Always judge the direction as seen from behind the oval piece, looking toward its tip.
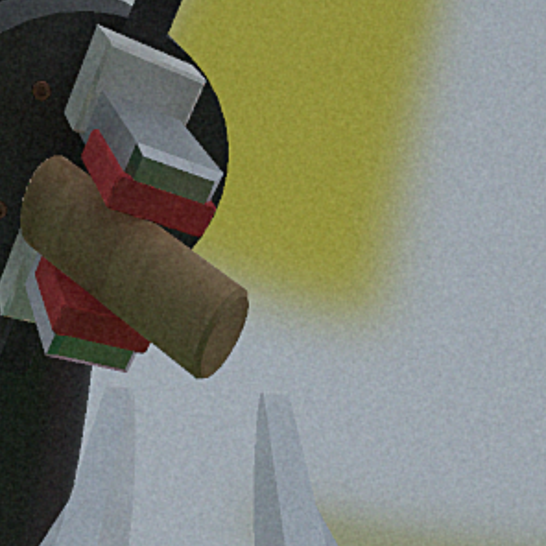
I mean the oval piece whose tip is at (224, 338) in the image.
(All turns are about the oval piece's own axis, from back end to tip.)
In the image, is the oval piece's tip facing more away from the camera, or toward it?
Toward
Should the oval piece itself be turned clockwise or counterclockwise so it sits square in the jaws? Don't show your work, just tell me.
Counterclockwise
